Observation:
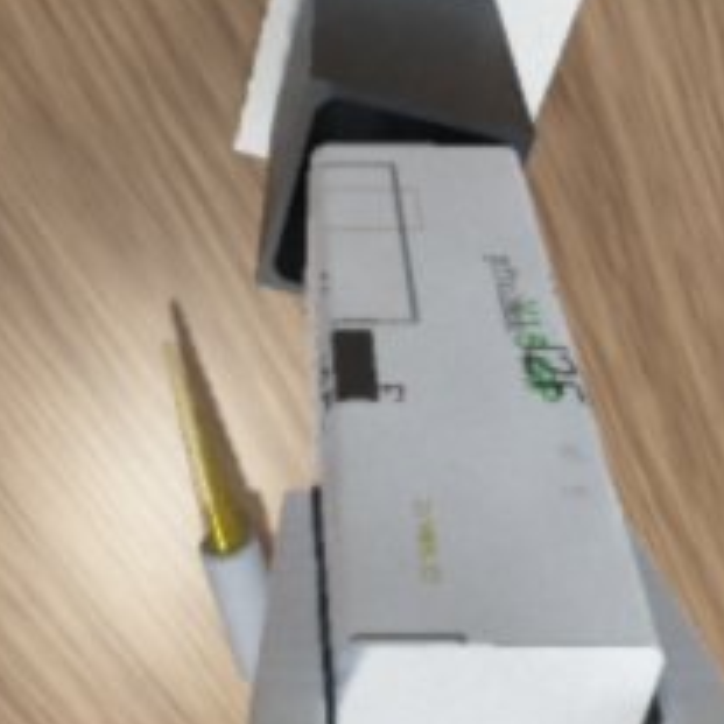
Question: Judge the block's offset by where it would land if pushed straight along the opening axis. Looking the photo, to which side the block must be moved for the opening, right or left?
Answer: Left
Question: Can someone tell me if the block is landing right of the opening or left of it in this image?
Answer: It's landing right of it.
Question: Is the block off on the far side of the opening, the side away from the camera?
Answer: No
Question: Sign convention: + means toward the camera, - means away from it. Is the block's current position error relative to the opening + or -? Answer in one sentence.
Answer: The error is +.
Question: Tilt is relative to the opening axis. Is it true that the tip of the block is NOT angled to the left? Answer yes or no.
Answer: no
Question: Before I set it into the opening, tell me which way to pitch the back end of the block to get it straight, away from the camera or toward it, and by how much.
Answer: Toward the camera by 5°
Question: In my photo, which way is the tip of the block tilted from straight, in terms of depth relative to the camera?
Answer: Toward the camera
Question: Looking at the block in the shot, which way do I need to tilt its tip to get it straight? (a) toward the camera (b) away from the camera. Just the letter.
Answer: b
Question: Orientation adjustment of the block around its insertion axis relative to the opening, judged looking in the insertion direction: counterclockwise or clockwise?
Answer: clockwise
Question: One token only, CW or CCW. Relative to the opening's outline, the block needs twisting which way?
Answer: CW
